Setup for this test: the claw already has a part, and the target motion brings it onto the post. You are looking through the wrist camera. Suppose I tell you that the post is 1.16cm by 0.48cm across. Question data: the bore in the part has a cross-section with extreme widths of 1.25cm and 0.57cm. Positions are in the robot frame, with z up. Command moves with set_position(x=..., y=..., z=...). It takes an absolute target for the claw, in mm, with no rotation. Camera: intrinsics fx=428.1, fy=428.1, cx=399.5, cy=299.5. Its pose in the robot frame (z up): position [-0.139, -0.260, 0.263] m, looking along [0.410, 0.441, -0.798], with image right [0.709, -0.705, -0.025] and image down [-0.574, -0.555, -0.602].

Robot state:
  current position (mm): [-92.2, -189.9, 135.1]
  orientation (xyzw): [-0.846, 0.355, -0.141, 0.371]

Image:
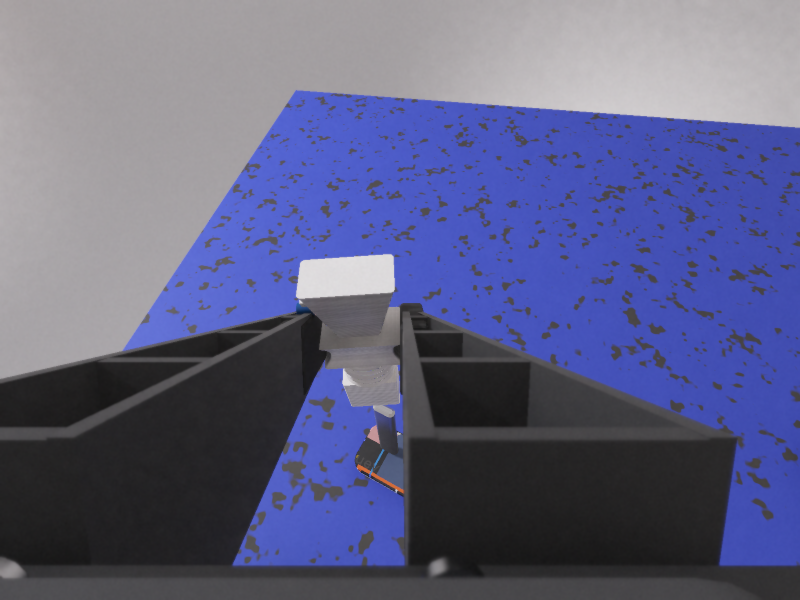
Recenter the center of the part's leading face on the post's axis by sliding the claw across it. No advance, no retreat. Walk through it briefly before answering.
Now at [-92.2, -189.9, 135.1]
Move by [4.0, 1.4, 0.0]
x: -92.2 + 4.0 = -88.2
y: -189.9 + 1.4 = -188.5
z: 135.1 + 0.0 = 135.1
So: set_position(x=-88.2, y=-188.5, z=135.1)
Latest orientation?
[-0.846, 0.355, -0.141, 0.371]
